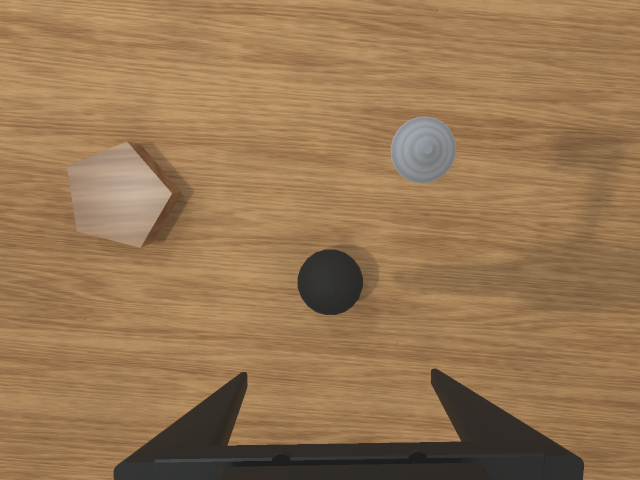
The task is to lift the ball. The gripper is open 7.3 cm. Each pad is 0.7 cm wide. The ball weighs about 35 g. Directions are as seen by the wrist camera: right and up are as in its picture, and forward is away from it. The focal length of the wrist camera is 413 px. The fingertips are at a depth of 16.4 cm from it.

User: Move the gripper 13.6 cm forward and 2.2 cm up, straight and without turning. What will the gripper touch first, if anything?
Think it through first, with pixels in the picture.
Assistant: Path of the gripper's tip: [339, 377] to [330, 285]
Height above the table: 16.5 cm to 2.7 cm
Nothing is in the way.
Answer: Nothing

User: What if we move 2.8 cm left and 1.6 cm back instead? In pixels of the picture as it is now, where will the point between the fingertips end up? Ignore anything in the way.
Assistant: [262, 392]

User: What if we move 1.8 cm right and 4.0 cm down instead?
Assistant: [383, 478]

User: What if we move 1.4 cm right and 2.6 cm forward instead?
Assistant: [365, 358]

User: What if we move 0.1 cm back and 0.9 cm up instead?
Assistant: [339, 356]

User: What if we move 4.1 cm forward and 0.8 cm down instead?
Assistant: [335, 366]

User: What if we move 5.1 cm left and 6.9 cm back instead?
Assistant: [133, 477]

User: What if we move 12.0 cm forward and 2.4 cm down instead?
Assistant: [331, 353]
